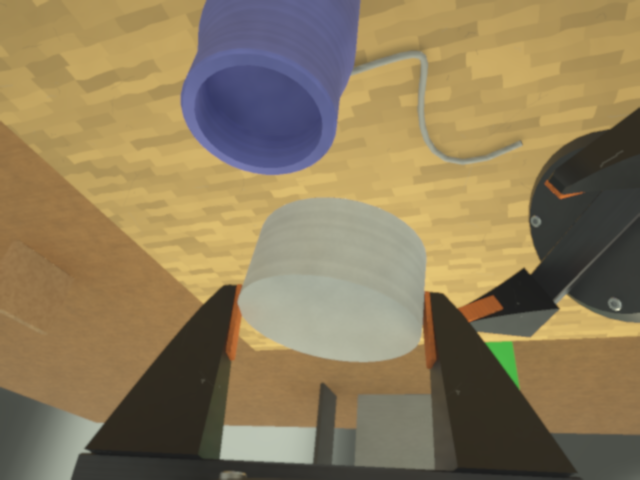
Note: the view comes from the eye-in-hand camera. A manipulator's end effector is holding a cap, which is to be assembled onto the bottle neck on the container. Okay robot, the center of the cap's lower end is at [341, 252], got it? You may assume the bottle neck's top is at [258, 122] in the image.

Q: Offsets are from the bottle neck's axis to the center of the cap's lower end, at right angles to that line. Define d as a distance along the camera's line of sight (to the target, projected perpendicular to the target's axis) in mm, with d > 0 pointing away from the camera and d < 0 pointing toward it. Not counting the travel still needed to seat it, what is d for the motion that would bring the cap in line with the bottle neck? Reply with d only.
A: -21.4
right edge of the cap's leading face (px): [421, 271]
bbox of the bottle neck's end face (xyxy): [183, 54, 333, 174]
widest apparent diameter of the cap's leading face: 167 px
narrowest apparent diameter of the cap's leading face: 94 px
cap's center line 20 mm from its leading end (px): [329, 311]
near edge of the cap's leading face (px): [358, 200]
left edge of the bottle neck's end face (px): [183, 109]
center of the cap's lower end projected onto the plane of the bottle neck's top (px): [346, 187]
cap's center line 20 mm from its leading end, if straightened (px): [336, 312]
